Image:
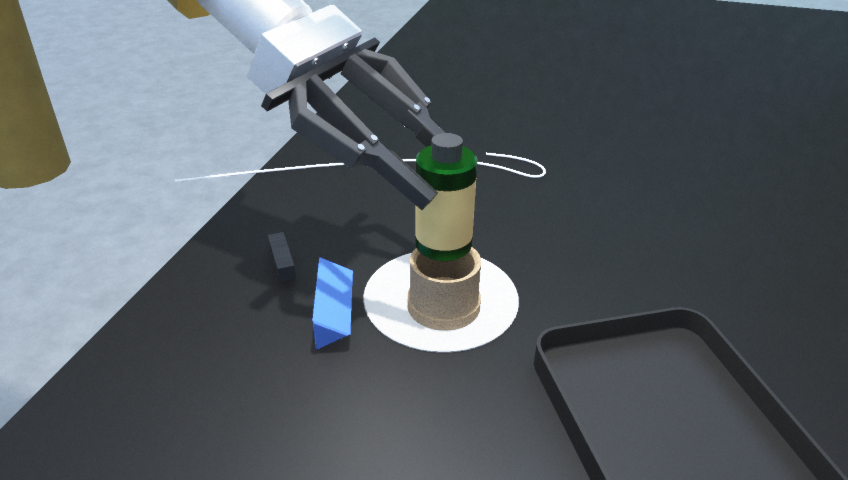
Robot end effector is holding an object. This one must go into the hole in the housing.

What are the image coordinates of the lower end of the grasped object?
[443, 246]

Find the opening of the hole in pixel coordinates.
[445, 260]

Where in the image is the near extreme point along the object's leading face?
[442, 261]

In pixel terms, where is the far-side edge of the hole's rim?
[446, 242]

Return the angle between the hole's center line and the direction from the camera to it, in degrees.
53 degrees

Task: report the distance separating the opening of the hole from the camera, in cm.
47.7 cm

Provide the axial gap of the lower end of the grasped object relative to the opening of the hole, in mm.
5 mm

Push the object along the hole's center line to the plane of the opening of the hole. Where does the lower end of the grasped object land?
[443, 251]

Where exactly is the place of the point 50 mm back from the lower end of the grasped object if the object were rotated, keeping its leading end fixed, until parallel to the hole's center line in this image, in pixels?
[445, 187]

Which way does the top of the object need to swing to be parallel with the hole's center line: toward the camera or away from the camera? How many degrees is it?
0 degrees

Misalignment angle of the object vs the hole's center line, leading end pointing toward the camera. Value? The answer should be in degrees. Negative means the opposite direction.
0

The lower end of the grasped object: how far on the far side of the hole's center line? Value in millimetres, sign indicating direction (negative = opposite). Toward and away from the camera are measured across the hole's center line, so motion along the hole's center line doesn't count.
10

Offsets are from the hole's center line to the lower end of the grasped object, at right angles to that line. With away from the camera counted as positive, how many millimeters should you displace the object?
-10 mm
